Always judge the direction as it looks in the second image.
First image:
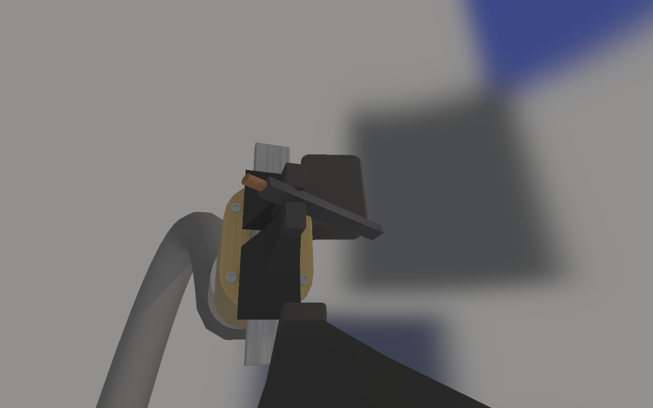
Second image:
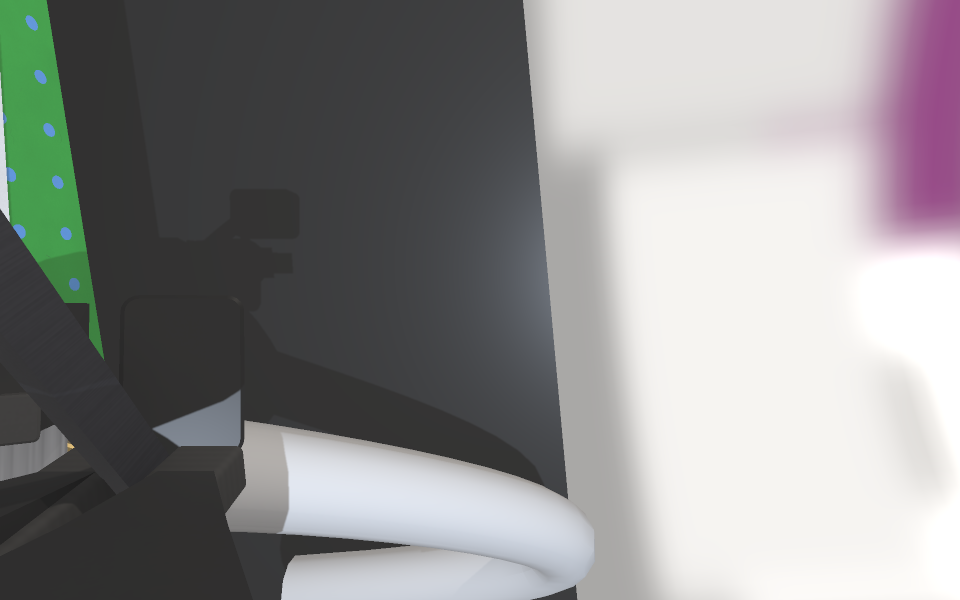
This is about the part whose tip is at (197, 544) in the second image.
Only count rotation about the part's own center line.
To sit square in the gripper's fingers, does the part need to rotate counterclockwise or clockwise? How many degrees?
Counterclockwise, 15°
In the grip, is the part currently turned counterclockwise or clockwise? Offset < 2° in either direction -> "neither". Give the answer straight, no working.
Clockwise
